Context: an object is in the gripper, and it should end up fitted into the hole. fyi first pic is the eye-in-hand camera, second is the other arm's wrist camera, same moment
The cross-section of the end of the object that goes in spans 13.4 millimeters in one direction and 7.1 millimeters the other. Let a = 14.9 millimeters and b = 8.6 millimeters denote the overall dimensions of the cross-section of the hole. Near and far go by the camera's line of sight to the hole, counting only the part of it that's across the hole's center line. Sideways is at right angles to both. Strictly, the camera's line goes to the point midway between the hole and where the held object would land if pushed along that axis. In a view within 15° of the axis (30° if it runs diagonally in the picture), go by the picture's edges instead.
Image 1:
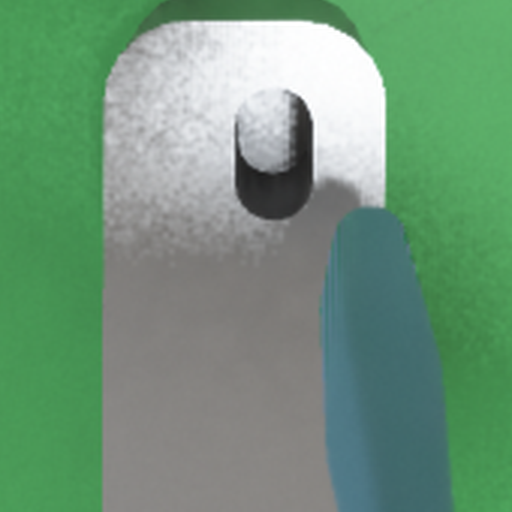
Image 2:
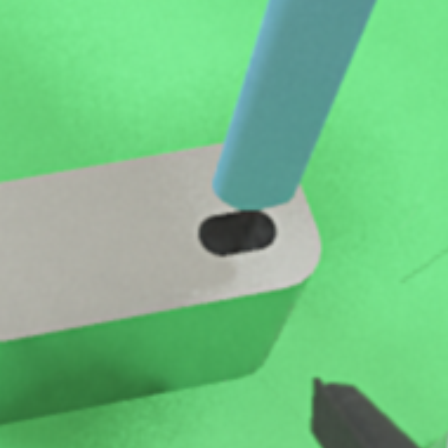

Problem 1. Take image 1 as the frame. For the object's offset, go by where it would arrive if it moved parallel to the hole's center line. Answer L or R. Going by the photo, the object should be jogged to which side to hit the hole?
L
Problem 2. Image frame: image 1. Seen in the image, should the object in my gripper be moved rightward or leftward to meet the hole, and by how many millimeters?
Leftward, 8 mm
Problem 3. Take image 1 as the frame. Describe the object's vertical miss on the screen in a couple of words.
Too far down
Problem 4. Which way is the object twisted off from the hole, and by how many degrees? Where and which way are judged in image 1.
Clockwise, 11°
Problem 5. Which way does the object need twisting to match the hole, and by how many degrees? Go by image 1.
Counterclockwise, 11°
